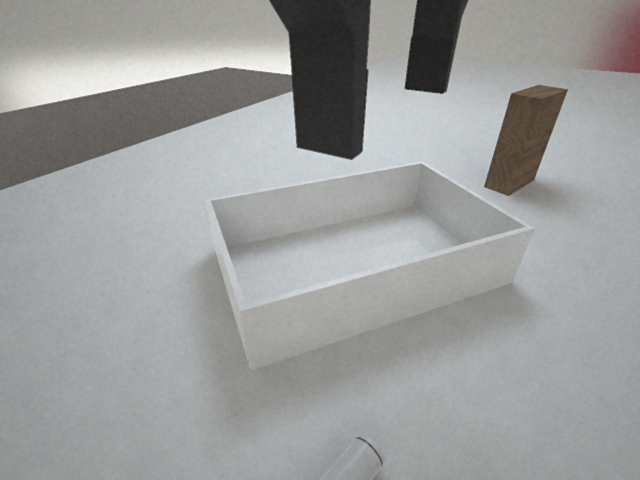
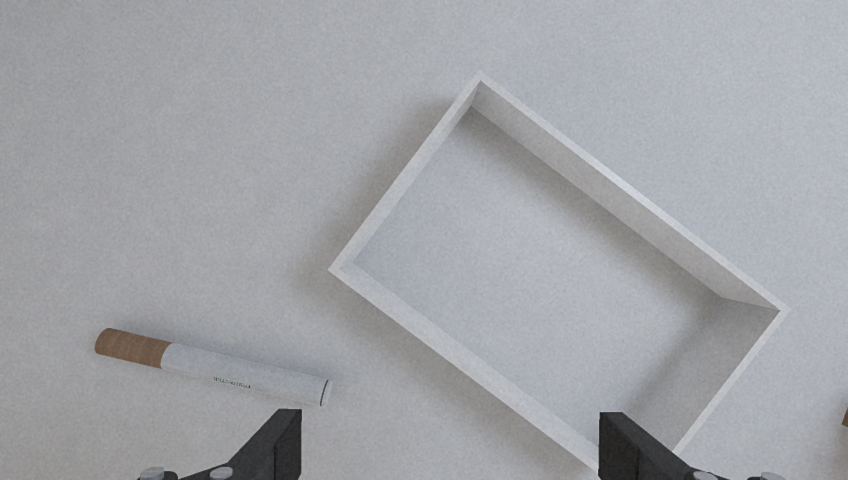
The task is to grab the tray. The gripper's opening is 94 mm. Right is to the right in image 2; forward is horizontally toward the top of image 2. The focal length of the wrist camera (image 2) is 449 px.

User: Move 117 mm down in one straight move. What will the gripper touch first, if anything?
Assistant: Nothing

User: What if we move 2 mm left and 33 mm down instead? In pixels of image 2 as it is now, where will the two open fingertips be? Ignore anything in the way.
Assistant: (319, 401) and (560, 403)

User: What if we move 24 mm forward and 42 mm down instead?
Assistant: (329, 335) and (558, 338)
